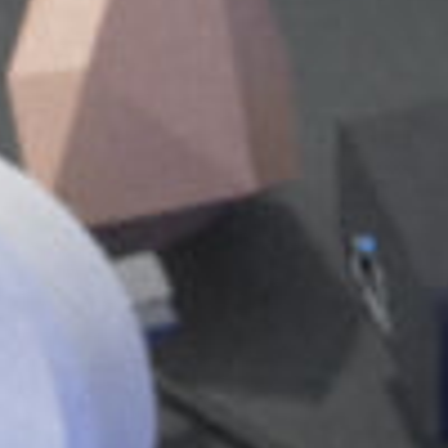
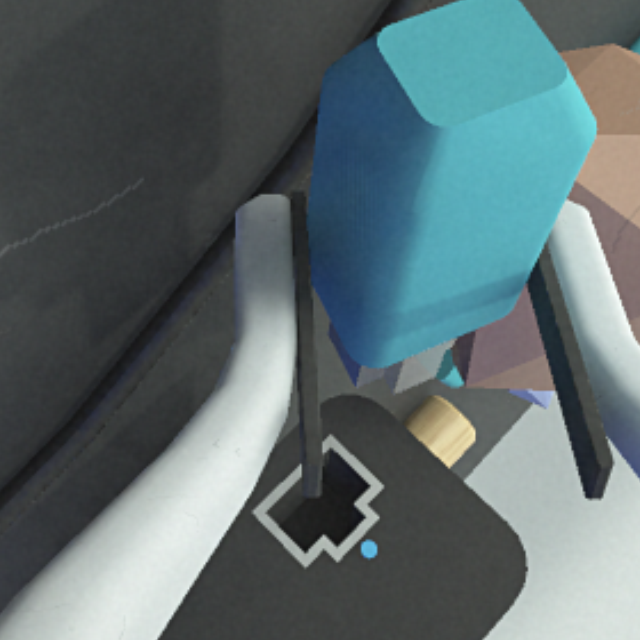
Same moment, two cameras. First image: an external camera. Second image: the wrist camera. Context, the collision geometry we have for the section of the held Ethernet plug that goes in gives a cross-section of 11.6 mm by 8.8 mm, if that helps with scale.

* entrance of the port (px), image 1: (370, 283)
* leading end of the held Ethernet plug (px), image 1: (164, 294)
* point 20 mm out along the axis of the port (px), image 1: (245, 317)
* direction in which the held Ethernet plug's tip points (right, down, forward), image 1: [0.92, -0.27, 0.29]
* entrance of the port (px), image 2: (318, 499)
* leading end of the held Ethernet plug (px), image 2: (389, 341)
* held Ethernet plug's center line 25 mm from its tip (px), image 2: (421, 229)
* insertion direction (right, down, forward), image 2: [0.00, 0.55, 0.84]
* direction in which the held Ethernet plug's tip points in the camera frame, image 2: [0.00, 0.55, 0.84]
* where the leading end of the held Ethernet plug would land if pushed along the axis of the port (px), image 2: (363, 432)
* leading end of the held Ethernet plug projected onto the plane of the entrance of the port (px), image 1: (348, 245)
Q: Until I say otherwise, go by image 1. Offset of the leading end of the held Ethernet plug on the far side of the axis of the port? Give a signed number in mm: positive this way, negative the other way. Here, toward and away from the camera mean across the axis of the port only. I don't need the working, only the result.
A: 8
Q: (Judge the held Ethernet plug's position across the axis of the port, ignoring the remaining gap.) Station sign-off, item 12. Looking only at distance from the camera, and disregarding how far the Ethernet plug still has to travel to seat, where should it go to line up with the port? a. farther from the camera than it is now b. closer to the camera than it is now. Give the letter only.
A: b
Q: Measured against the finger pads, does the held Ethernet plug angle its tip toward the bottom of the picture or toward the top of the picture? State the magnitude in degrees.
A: Hard to tell from this view: probably between 19° up and 19° down. I'd look again from closer, or from another side.
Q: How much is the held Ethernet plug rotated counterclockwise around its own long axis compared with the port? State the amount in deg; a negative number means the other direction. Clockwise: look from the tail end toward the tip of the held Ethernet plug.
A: -20
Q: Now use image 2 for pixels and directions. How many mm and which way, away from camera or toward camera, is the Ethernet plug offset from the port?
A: 10 mm away from the camera.
